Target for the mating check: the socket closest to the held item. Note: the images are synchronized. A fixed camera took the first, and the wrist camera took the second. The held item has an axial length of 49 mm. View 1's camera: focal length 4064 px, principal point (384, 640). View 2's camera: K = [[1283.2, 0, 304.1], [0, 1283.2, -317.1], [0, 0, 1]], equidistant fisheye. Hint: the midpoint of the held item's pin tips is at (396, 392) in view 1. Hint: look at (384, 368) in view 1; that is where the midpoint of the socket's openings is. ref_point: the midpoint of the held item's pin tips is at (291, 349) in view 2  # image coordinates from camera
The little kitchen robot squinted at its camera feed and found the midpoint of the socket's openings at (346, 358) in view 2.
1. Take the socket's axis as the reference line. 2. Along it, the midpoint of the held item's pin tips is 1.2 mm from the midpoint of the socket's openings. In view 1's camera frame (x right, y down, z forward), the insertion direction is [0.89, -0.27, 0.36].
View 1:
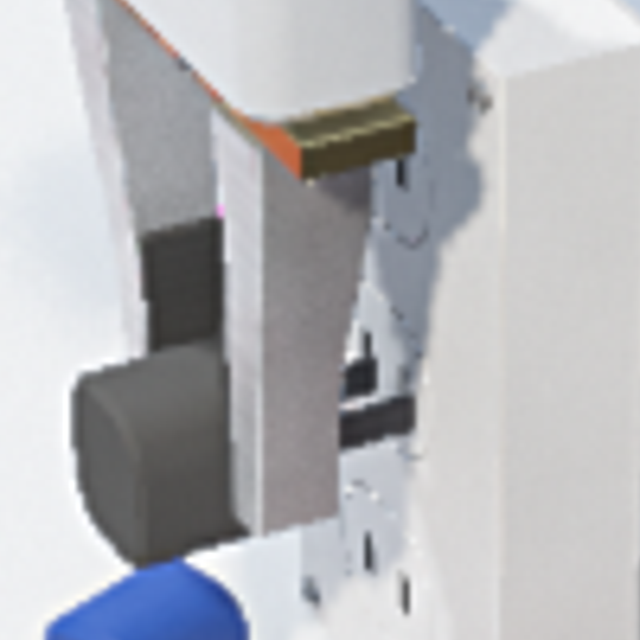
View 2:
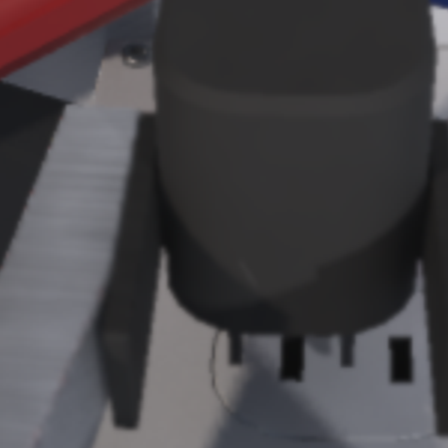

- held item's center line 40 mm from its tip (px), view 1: (158, 458)
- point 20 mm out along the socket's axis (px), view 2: (354, 241)
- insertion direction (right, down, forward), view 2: [-0.02, 0.94, 0.34]
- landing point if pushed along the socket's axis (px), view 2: (291, 355)
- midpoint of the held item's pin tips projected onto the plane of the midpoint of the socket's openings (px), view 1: (403, 390)
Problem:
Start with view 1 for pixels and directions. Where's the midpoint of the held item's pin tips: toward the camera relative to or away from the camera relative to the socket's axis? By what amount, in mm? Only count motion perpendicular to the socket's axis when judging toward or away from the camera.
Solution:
toward, 5 mm
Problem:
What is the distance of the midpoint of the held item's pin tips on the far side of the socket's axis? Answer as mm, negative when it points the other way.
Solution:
-5
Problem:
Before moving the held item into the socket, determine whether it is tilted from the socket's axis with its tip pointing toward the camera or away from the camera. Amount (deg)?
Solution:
0°
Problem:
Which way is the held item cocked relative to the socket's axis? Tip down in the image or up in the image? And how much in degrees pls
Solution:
0°
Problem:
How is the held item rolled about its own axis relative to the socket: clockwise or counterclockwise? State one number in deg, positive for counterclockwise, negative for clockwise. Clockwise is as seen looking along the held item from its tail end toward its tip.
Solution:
1
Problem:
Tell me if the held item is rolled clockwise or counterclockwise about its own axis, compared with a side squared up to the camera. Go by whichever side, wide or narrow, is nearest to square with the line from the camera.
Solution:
clockwise
